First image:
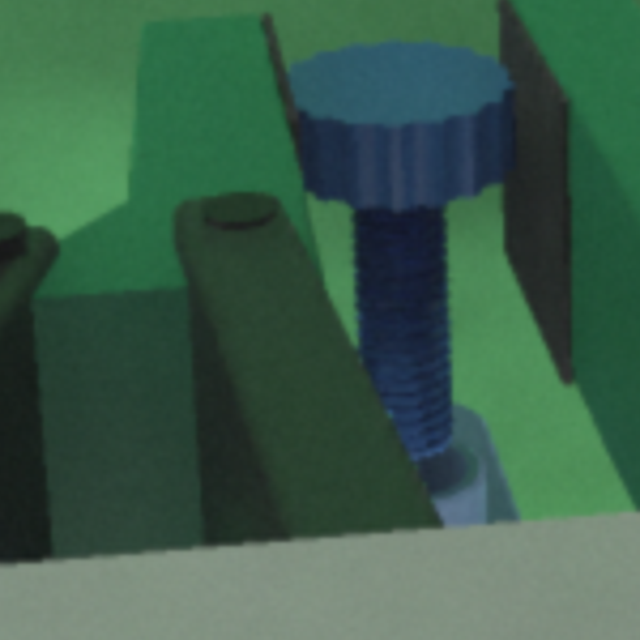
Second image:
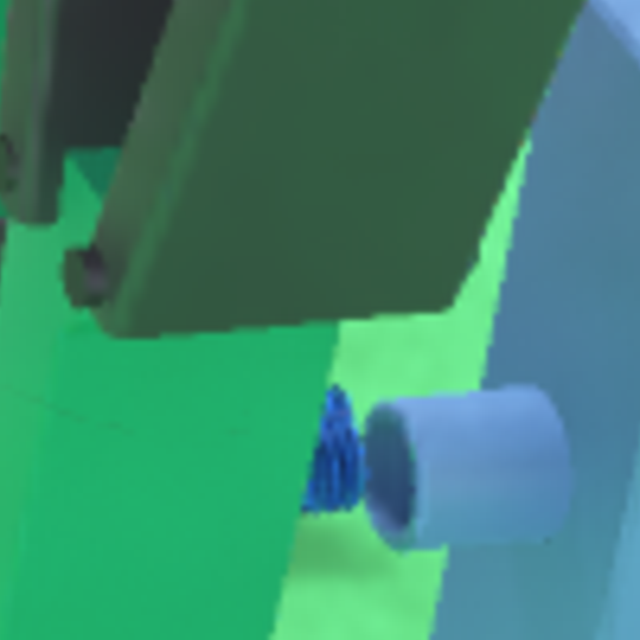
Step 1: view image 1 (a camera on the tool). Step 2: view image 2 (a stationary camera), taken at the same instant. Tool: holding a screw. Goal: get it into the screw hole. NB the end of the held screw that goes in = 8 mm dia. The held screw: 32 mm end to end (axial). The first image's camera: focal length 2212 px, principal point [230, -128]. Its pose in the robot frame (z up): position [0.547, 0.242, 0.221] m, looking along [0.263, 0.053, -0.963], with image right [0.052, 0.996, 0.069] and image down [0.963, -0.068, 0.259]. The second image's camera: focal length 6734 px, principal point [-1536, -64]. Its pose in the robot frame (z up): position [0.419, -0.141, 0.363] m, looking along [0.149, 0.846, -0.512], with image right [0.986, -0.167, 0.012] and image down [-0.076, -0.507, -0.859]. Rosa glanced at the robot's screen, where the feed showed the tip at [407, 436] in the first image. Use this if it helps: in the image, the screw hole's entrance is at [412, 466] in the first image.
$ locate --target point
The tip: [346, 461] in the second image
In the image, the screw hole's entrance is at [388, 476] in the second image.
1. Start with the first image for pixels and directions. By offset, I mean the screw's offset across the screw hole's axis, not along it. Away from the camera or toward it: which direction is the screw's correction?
Away from the camera.
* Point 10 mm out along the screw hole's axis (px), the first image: [409, 360]
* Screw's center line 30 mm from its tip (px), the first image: [394, 99]
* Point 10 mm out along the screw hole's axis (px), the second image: [269, 487]
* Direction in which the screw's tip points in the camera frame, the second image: [0.99, -0.08, 0.15]
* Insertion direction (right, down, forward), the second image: [0.99, -0.08, 0.15]
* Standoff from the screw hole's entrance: 4.2 mm
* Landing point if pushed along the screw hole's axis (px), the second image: [396, 457]
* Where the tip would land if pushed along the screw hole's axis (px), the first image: [409, 481]
